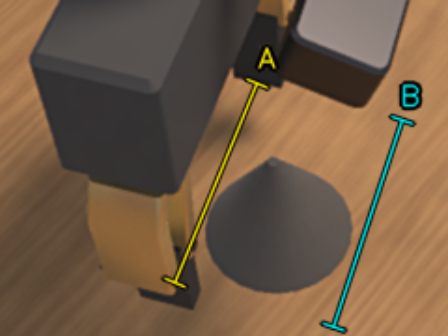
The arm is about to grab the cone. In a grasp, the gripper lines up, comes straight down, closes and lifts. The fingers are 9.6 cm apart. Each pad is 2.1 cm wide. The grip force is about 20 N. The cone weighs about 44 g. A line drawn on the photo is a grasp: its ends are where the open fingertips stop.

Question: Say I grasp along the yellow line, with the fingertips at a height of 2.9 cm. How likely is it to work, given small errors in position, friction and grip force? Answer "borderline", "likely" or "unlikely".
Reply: unlikely
